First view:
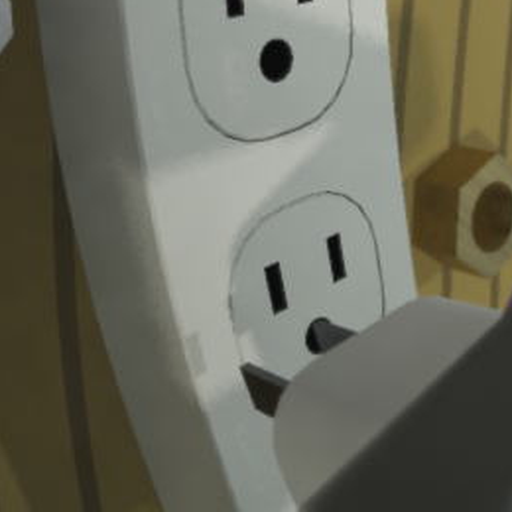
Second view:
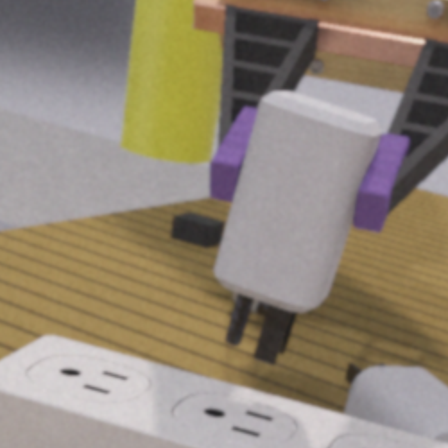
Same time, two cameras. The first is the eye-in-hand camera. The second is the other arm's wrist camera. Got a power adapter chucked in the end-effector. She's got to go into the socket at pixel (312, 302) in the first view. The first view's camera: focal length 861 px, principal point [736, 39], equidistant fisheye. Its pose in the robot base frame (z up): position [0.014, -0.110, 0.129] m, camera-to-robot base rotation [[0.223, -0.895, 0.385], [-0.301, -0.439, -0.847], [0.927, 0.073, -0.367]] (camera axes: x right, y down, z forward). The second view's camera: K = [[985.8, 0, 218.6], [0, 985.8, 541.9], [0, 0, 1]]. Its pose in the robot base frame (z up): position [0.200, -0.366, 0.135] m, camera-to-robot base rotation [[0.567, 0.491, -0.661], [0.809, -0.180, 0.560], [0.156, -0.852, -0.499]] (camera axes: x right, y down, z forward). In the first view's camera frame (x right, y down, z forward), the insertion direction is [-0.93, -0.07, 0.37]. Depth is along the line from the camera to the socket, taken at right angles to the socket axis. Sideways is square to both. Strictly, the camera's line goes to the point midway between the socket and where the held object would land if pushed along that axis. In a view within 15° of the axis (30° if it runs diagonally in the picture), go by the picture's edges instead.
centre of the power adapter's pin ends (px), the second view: [251, 350]
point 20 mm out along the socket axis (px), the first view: [406, 338]
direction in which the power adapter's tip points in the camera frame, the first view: [-0.90, 0.02, 0.44]
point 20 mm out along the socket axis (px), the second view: [247, 348]
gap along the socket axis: 14.2 mm
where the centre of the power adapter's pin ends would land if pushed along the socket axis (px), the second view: [243, 397]
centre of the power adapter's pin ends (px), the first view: [298, 395]
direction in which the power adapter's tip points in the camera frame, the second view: [-0.27, 0.84, 0.47]
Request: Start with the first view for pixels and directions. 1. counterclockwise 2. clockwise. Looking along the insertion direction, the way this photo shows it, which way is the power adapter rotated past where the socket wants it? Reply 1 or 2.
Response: 1
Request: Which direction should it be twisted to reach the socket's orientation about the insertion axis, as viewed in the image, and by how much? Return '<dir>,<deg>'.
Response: clockwise,3
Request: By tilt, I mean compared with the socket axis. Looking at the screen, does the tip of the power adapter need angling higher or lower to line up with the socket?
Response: Higher
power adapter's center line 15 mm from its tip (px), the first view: [370, 427]
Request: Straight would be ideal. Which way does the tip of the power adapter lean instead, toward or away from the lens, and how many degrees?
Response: Away from the lens, 6°
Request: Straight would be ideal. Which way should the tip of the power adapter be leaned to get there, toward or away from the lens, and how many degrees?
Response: Toward the lens, 6°
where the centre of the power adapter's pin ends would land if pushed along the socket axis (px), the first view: [236, 363]
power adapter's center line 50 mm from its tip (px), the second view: [307, 168]
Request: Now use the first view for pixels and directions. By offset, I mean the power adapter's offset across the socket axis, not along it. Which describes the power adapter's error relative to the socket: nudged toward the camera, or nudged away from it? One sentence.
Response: It's nudged toward the camera.
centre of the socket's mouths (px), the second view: [234, 418]
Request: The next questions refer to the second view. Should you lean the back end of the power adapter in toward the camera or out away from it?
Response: toward
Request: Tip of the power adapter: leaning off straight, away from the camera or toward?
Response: Toward
